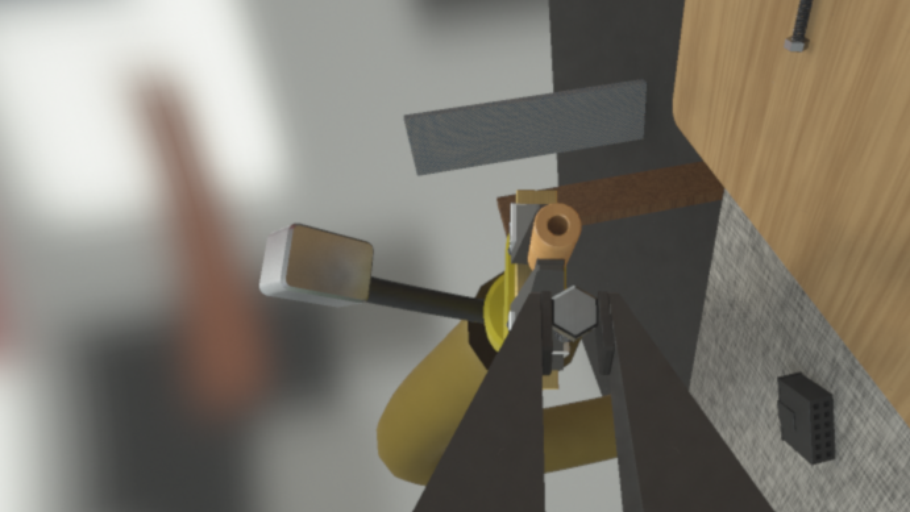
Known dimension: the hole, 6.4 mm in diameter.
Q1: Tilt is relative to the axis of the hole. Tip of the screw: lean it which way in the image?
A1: Left
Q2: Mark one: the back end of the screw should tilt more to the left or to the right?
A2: right
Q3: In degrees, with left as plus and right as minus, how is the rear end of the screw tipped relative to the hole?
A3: +2°
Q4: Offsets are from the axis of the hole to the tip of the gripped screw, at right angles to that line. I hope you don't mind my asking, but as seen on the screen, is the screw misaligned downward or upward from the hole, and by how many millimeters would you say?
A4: Downward, 35 mm
